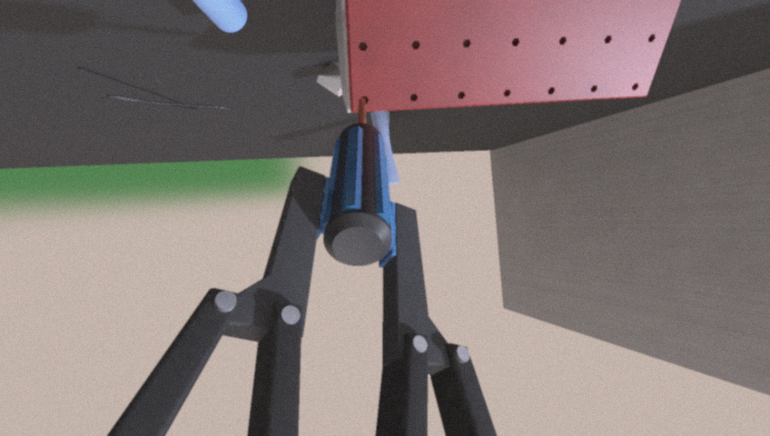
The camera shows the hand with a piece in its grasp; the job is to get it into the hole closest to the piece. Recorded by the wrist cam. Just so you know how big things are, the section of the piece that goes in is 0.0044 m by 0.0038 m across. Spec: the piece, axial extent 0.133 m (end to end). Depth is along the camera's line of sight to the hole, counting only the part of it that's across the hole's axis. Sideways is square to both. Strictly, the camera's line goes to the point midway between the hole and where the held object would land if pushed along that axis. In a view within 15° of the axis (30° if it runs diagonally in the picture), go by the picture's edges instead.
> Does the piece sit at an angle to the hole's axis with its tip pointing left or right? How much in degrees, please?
Right, 8°
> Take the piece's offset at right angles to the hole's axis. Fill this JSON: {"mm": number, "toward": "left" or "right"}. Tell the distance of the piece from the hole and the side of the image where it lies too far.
{"mm": 1.4, "toward": "left"}
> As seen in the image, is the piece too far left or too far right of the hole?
Too far left
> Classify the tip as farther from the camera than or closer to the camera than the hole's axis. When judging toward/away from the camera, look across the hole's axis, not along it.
Closer
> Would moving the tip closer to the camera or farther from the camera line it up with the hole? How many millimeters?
Farther, 2.4 mm
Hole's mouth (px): [364, 100]
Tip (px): [362, 100]
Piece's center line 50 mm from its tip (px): [361, 135]
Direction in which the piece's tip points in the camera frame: [-0.04, -0.58, 0.82]
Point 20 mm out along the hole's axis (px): [369, 109]
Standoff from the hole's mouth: 7.3 mm
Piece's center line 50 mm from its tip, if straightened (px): [375, 129]
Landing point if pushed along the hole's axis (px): [360, 97]
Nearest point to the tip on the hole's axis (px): [366, 103]
